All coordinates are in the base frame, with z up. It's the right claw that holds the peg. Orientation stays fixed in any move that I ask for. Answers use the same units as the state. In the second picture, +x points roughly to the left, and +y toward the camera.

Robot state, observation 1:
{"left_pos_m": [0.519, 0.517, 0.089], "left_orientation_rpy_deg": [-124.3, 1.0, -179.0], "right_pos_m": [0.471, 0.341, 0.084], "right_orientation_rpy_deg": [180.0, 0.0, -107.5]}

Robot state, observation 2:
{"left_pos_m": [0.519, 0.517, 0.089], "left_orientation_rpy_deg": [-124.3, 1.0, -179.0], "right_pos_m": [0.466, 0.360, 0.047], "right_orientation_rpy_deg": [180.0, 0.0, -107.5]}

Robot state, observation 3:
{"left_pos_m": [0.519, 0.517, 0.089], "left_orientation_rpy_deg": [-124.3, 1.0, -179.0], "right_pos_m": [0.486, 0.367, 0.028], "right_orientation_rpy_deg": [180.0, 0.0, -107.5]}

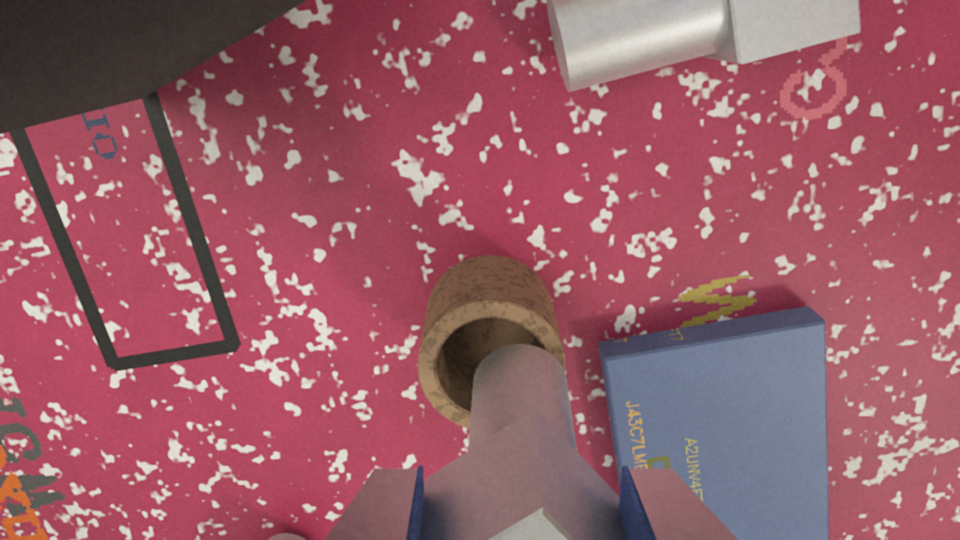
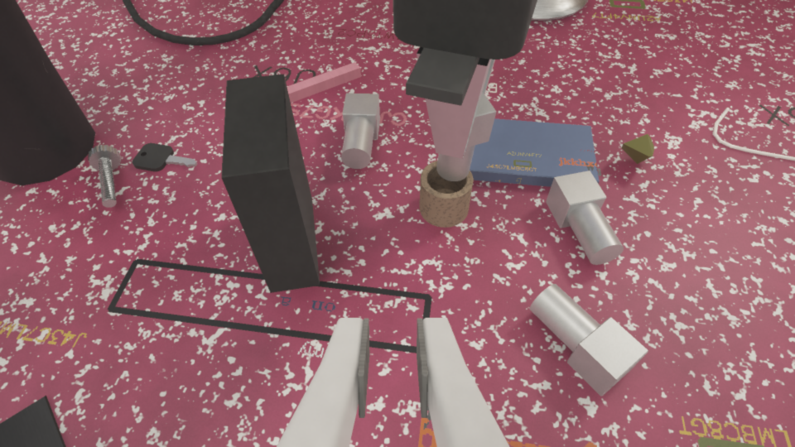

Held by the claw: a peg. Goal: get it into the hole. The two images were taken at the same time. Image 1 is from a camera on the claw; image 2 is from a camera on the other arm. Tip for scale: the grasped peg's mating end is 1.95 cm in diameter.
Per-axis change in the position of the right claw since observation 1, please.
[0.015, 0.026, -0.056]
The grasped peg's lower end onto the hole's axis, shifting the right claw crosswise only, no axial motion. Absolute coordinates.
[0.490, 0.372, 0.028]
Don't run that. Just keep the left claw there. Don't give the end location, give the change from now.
[0.000, 0.000, 0.000]
